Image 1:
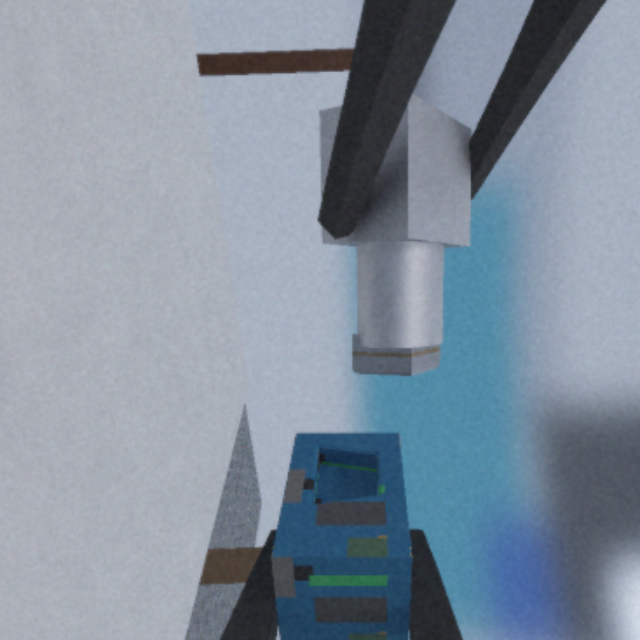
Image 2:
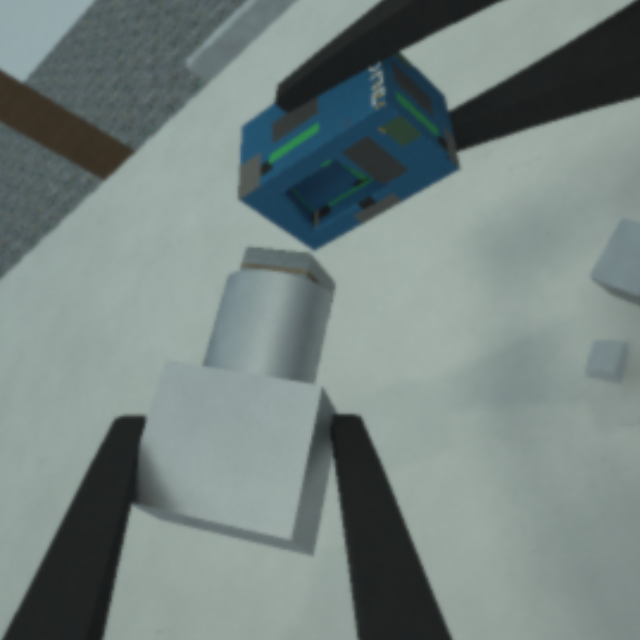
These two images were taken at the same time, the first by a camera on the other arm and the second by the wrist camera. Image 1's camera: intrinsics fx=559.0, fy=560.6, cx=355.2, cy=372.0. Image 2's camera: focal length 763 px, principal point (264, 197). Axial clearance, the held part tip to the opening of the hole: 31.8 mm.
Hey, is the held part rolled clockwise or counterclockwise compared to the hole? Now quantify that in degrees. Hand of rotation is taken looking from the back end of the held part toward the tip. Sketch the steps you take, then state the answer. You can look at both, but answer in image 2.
Across its tip, its midline runs from (244, 258) to (327, 267)
Matched to the hole, that would run from (256, 269) to (317, 256)
So it's rolled about 32° clockwise
=> clockwise, 32 degrees

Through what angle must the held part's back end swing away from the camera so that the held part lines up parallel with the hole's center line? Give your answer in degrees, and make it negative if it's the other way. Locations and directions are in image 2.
-12

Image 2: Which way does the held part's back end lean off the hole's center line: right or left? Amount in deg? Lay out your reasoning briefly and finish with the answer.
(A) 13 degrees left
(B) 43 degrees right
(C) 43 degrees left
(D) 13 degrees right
Tip at (285, 263)
50 mm back along its center line: (236, 461)
If it were straight, that would be at (285, 451)
The difference has a component of 51.7 px left
At about 4.57 px/mm, that's 51.7 / 4.57 = 11.3 mm
Its back end leans asin(11.3 / 50) = 13° that way, so its tip points right
=> A

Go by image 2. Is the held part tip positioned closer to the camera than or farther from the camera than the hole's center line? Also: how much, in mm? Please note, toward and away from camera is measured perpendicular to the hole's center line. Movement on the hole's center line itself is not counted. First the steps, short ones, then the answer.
Image 2: tip at (285, 263), hole at (329, 194)
Image 1: tip at (400, 369), hole at (346, 471)
Let g be the gap along the axis, d the offset away from image 2's camera, and s the offset to the right in image 2
s ≈ -12.5 mm
In image 2 it looks 16.9 mm out along the axis: 0.74 g + 0.67 d + 0.03 s = 16.9
In image 1 it looks 15.5 mm across the axis (right is positive): -0.73 d - 0.69 s = 15.5
Solving: g = 31.9 mm, d = -9.4 mm
=> closer, 9.4 mm
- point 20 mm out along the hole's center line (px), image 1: (345, 413)
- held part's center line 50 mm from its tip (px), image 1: (400, 179)
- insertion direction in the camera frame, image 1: [0.01, 0.89, 0.45]
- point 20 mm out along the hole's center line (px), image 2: (332, 248)
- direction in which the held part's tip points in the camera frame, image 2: [0.23, -0.85, 0.47]
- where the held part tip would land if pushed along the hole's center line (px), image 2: (285, 173)
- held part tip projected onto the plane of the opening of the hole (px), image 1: (398, 465)
